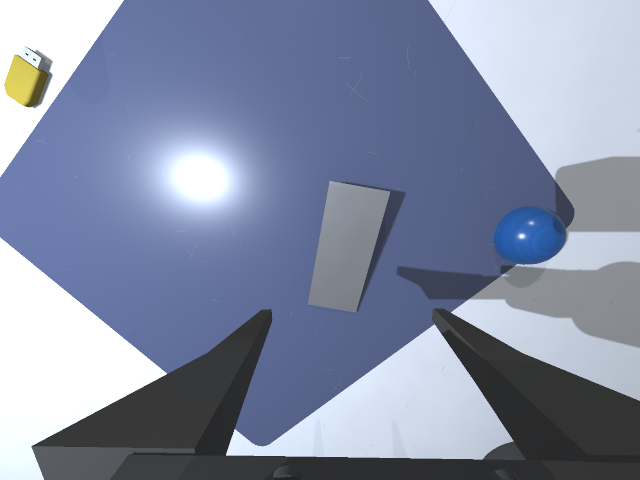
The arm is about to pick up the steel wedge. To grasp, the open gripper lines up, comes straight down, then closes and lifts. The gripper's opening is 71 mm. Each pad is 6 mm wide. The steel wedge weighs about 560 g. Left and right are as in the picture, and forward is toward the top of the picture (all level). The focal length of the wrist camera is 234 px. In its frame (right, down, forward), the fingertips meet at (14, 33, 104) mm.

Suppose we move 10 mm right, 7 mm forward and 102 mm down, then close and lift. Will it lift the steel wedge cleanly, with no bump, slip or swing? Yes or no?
Yes
